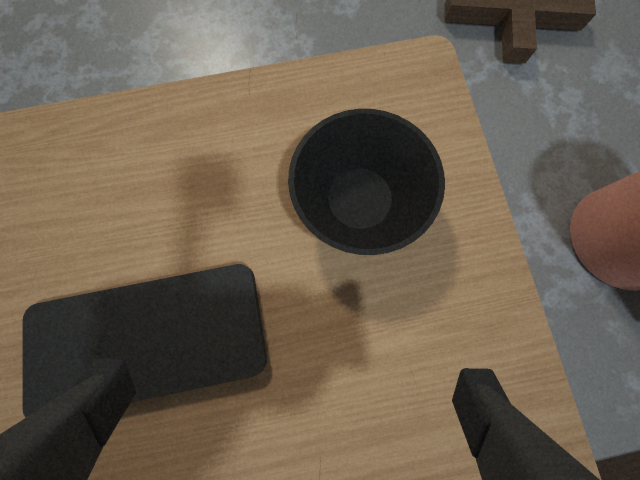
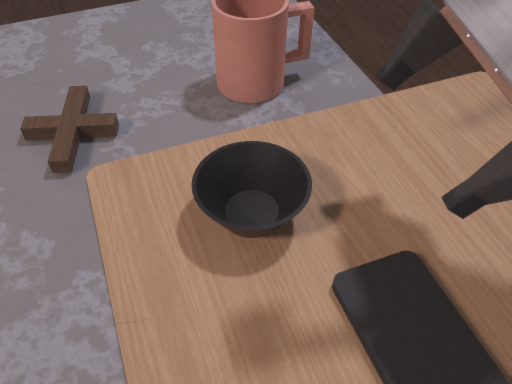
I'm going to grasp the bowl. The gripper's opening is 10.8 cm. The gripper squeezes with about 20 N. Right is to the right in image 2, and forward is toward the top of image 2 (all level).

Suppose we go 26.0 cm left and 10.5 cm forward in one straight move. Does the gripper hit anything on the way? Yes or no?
No
